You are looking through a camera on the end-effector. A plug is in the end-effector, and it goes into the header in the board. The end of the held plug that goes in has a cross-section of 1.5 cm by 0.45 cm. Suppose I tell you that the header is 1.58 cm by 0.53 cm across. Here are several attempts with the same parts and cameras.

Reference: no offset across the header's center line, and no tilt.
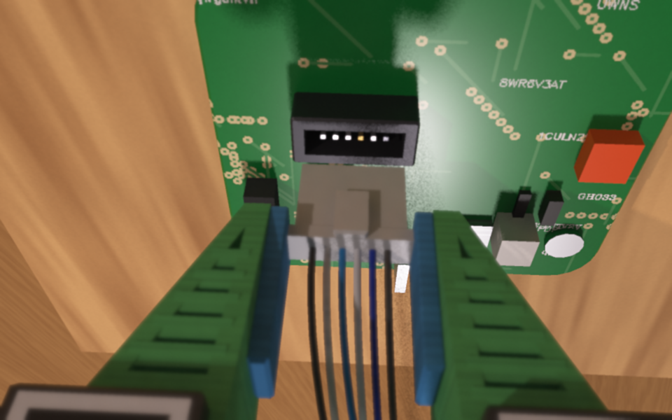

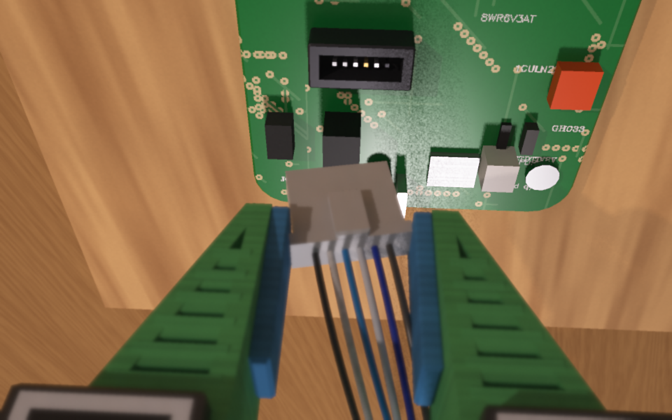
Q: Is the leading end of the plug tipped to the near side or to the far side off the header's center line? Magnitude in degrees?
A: 4° to the near side
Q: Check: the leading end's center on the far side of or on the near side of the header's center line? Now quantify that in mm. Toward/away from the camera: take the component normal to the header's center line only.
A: 0.5 mm to the near side
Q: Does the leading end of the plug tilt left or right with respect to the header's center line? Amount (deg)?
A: 12° left
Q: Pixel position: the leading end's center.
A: (335, 175)
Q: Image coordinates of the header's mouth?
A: (360, 68)
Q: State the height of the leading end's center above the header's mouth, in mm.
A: 31.9

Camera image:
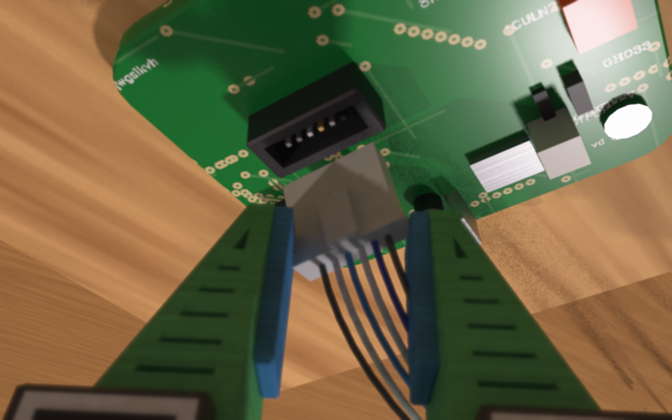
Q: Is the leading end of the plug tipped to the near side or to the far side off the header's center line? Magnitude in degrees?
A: 4° to the near side
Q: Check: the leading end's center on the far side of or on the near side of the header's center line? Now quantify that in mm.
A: 1.5 mm to the far side
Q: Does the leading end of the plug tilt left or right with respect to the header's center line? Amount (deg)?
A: 9° left
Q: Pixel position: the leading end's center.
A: (333, 171)
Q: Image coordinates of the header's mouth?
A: (315, 138)
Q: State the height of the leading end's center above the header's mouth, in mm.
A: 5.6

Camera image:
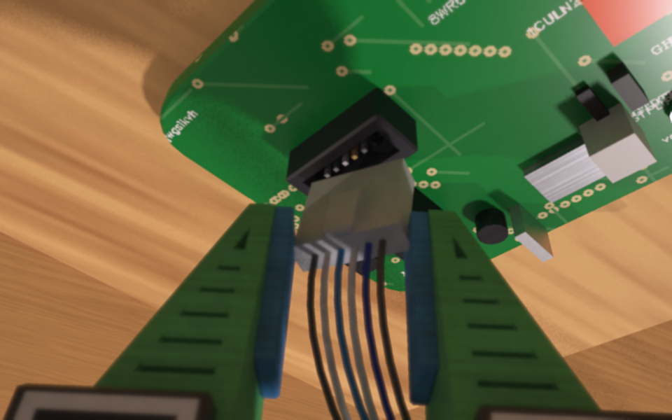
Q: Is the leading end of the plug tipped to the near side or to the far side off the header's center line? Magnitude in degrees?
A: 5° to the far side
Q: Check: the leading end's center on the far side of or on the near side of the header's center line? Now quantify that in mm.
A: 0.1 mm to the far side
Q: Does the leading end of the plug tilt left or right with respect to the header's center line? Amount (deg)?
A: 7° right
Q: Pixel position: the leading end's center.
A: (362, 180)
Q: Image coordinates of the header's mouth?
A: (349, 167)
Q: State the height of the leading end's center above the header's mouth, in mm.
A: 2.8

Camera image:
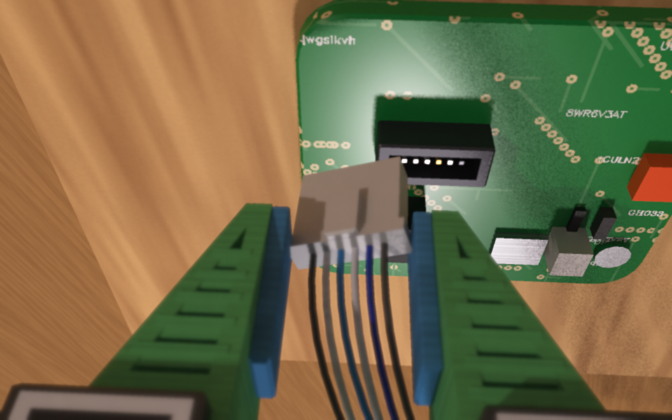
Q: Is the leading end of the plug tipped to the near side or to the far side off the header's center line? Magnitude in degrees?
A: 0°
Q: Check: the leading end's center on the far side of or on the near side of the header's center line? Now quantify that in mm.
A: 10.7 mm to the near side
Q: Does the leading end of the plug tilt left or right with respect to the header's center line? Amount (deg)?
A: 2° right
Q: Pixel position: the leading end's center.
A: (355, 175)
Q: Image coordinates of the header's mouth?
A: (433, 167)
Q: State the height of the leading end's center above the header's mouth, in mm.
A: 12.0

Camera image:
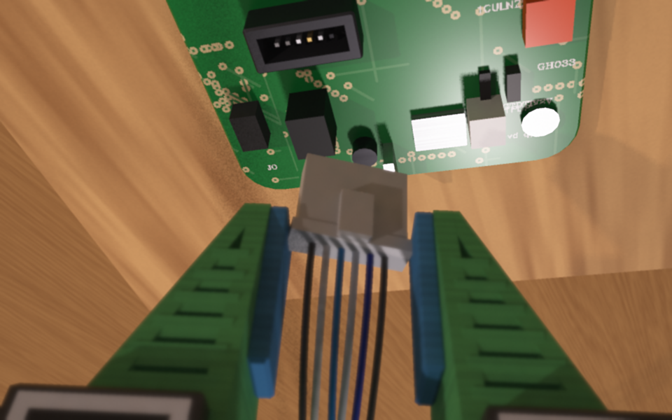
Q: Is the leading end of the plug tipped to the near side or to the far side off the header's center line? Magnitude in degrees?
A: 3° to the near side
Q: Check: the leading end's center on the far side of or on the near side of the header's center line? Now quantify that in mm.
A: 2.7 mm to the far side
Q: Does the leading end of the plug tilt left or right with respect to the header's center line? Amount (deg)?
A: 1° right
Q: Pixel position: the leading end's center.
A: (354, 172)
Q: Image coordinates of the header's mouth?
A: (303, 45)
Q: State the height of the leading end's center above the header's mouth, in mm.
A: 27.9

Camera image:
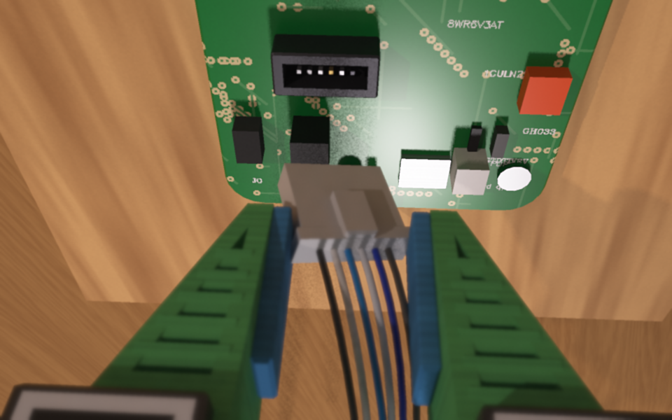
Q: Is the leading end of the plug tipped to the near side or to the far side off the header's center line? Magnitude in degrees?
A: 3° to the near side
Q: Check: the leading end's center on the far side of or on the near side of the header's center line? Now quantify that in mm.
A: 3.1 mm to the near side
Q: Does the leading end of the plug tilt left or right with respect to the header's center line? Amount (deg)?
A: 17° left
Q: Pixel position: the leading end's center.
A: (329, 174)
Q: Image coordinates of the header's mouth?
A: (325, 77)
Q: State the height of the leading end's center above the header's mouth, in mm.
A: 29.1
